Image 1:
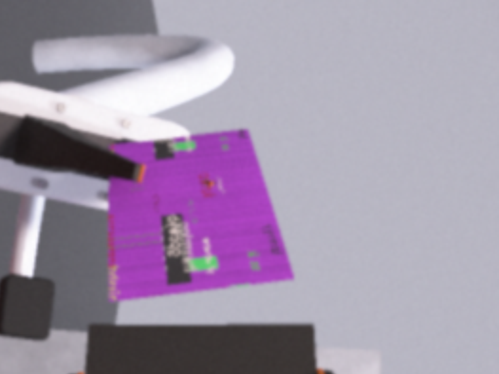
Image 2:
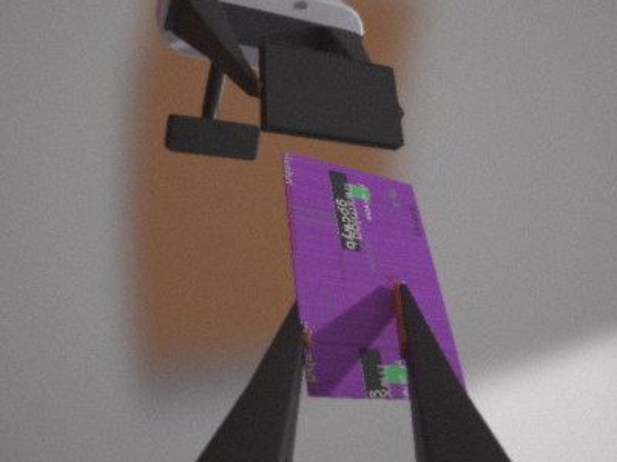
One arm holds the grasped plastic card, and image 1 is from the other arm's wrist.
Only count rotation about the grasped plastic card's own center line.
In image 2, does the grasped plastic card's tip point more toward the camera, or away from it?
away
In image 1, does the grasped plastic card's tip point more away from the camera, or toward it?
toward
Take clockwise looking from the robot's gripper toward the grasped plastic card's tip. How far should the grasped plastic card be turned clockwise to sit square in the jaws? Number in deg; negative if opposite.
-30
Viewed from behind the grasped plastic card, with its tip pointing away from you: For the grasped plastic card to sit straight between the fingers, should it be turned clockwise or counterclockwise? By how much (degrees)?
counterclockwise, 30 degrees
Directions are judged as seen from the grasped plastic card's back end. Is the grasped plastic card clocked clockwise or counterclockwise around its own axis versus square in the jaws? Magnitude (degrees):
clockwise, 30 degrees
